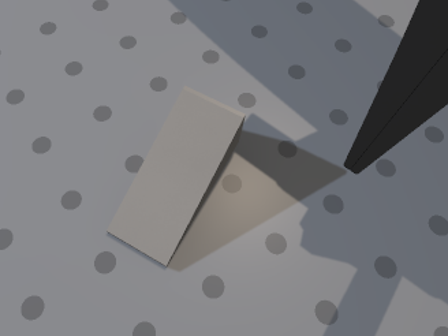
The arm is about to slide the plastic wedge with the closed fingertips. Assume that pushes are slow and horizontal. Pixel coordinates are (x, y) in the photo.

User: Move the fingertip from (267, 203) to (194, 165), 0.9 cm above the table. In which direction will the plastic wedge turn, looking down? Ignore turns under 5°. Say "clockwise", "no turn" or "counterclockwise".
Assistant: no turn
